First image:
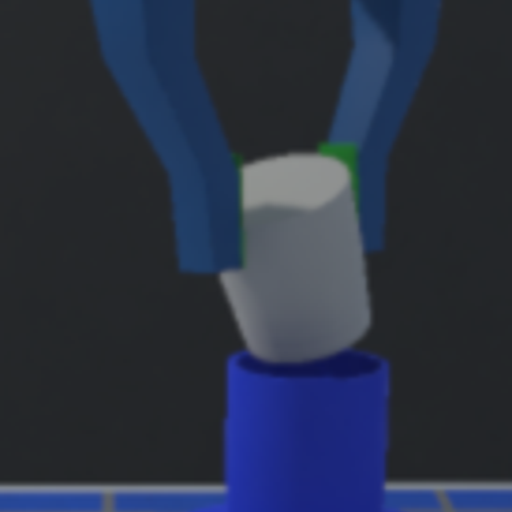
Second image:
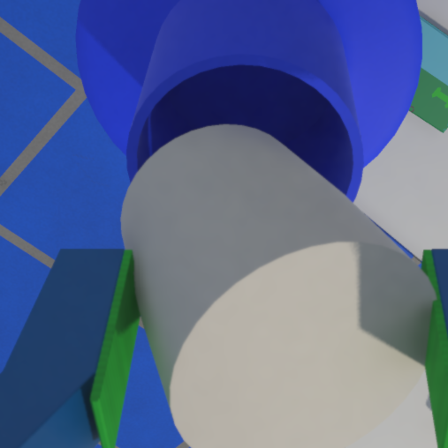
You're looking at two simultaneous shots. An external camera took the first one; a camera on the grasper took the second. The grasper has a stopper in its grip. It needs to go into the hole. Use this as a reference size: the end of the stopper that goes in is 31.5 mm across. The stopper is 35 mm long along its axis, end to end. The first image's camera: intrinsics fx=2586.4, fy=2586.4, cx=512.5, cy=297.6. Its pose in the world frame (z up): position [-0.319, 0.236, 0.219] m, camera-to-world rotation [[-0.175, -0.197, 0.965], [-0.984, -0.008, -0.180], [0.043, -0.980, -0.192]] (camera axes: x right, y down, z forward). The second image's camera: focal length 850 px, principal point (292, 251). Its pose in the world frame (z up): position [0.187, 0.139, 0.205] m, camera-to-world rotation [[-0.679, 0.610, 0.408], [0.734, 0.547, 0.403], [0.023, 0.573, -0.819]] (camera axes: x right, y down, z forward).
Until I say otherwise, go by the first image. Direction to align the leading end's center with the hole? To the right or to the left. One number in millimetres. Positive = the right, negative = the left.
0.1

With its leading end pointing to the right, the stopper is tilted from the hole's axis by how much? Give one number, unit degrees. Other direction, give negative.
14

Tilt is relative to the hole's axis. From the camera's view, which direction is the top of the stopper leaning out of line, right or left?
Left

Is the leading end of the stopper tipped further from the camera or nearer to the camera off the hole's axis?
further

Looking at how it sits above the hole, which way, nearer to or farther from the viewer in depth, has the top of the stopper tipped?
Toward the viewer

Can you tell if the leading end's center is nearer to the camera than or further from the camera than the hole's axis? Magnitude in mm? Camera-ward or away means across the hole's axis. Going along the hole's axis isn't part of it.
6.0 mm further

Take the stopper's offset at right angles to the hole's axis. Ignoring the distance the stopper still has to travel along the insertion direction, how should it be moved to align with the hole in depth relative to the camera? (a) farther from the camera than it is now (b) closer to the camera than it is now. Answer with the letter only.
b
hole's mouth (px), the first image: (308, 363)
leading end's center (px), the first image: (309, 330)
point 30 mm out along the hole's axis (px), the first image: (312, 229)
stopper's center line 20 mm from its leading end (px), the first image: (289, 251)
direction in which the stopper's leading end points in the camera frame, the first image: [0.18, 0.87, 0.46]
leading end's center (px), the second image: (215, 211)
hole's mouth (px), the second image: (245, 166)
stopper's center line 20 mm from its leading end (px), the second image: (263, 289)
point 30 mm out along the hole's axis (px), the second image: (240, 289)
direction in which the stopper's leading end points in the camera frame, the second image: [-0.38, -0.53, 0.76]
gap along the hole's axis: 6.0 mm
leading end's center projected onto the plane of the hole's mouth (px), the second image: (217, 190)
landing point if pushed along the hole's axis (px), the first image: (308, 357)
